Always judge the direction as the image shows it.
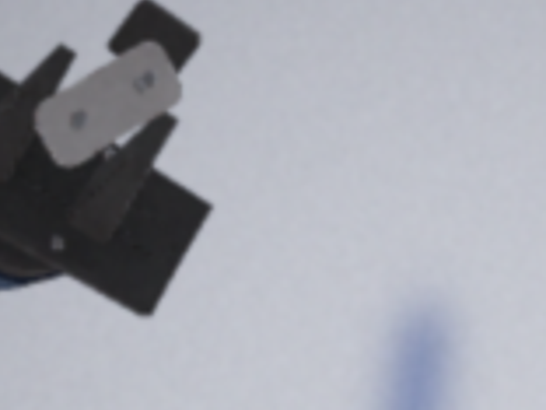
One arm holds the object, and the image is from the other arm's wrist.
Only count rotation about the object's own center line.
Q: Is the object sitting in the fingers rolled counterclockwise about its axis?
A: No
